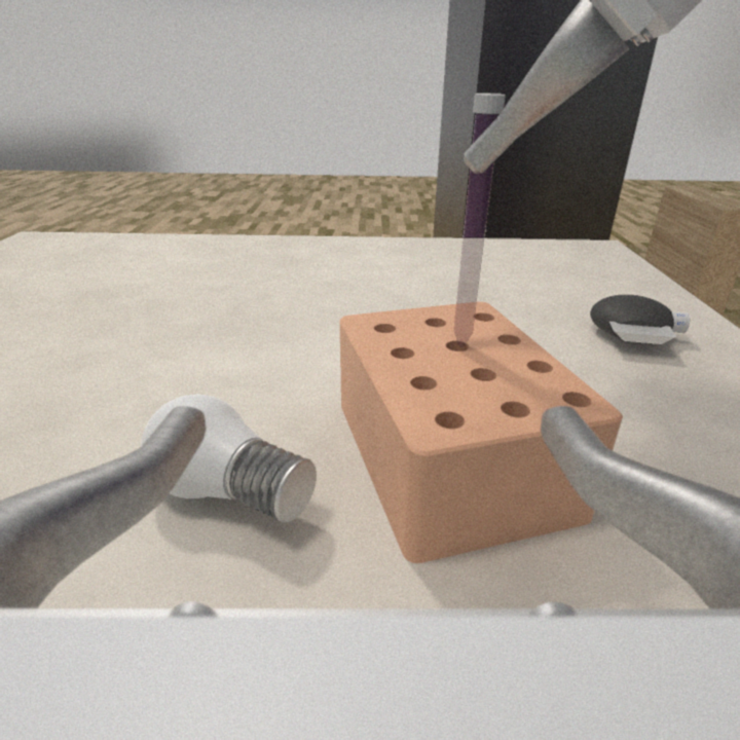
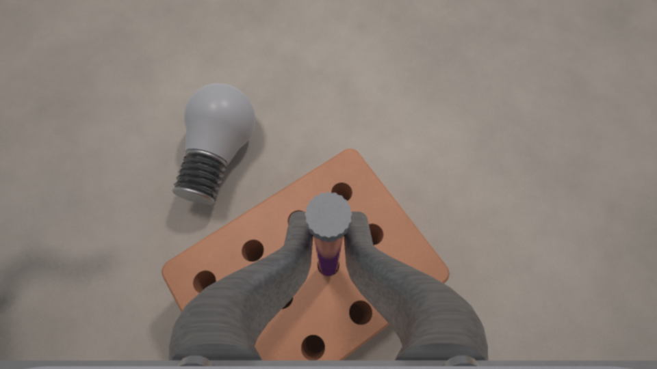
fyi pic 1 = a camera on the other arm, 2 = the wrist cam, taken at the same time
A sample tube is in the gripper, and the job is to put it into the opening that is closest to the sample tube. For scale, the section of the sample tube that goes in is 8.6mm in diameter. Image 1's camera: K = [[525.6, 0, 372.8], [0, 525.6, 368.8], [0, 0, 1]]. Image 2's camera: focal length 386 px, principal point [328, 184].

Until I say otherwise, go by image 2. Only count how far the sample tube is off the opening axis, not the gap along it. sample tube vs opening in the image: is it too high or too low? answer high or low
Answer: low
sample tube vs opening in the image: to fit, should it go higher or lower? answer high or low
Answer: high
